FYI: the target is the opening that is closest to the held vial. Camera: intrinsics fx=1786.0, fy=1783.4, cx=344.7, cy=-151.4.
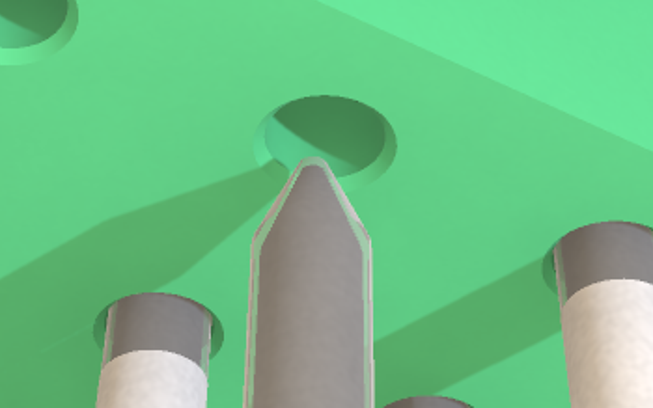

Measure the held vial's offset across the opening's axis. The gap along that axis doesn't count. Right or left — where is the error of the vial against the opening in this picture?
Left
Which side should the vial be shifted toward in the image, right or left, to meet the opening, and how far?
Right, 0.9 mm
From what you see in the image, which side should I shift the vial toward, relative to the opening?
The right
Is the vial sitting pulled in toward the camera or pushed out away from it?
Pushed out away from the camera, 1.2 mm.
